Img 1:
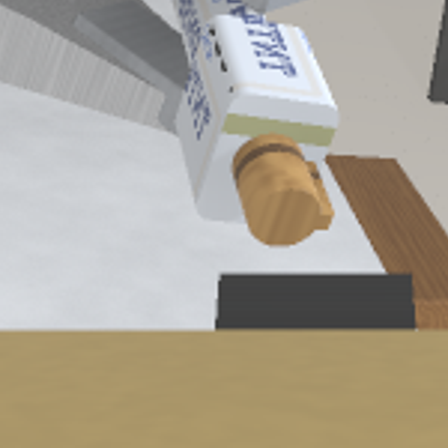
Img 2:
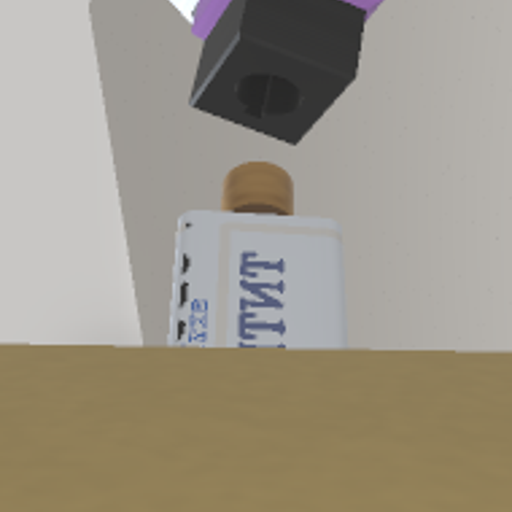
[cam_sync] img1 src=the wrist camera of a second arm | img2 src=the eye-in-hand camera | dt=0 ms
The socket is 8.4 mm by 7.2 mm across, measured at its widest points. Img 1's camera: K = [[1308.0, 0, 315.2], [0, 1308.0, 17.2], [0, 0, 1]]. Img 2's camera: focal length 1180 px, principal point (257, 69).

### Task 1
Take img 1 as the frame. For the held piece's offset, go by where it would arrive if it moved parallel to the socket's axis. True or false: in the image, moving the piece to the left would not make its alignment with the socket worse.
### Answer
False
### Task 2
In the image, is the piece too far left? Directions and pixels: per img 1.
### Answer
Yes
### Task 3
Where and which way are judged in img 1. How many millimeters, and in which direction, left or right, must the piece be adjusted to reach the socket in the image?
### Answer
3 mm, right
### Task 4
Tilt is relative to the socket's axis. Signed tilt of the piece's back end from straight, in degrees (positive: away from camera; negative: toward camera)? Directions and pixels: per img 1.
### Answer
+4°
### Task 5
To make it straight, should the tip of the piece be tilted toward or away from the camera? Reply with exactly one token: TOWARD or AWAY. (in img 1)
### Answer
AWAY
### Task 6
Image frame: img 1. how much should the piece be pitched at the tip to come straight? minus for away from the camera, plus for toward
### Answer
-4°
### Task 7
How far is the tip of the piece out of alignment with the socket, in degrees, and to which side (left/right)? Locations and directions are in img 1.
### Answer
13 degrees, right
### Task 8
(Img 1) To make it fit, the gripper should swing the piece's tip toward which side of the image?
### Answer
Left
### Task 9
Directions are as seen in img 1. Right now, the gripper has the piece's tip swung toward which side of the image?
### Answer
Right
